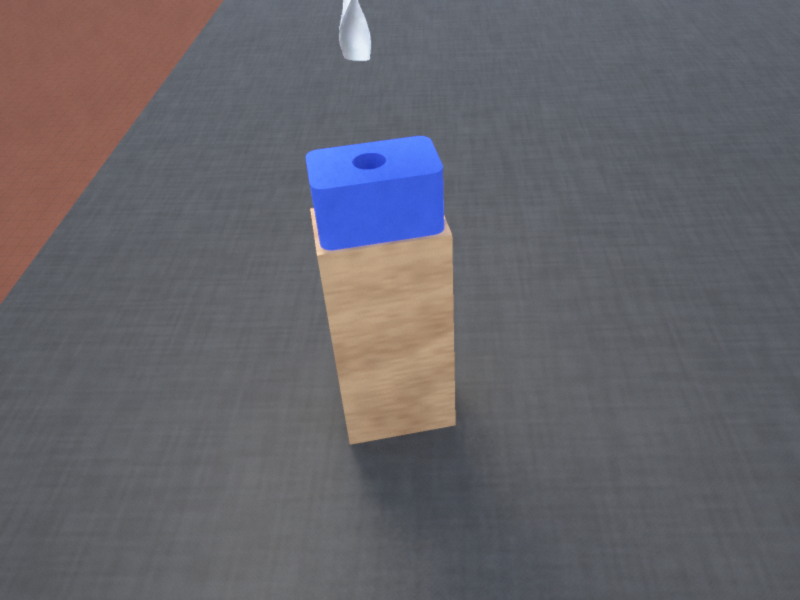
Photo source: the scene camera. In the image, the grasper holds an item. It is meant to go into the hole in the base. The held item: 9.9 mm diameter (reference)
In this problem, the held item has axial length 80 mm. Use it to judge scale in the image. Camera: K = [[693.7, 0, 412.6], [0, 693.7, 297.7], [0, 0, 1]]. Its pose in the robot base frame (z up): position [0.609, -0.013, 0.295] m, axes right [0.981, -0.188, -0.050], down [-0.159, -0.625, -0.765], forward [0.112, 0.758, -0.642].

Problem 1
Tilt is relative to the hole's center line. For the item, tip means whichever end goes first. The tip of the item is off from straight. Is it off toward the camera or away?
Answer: toward
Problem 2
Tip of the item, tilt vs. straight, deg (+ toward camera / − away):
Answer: 8°
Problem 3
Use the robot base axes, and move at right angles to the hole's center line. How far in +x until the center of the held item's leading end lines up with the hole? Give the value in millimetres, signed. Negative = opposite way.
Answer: 0
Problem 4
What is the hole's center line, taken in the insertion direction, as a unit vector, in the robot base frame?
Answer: [0.00, 0.00, -1.00]
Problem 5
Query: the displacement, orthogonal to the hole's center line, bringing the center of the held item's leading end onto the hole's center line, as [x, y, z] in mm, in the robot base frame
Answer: [0.5, -0.1, 0.0]
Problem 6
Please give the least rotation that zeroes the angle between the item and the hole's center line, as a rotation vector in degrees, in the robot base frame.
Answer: [8, 0, 0]
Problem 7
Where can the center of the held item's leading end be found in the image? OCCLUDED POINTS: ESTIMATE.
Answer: [357, 58]
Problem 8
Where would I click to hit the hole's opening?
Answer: [369, 161]
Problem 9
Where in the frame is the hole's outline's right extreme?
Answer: [386, 159]
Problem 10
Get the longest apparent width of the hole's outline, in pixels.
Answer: 34 px
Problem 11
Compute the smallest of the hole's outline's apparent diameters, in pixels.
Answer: 16 px
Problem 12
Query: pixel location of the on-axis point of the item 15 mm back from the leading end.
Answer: [351, 8]
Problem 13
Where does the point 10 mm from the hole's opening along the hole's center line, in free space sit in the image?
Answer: [366, 134]
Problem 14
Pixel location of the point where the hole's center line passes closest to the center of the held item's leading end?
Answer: [358, 58]
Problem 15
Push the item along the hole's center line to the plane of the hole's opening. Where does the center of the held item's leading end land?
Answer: [367, 161]
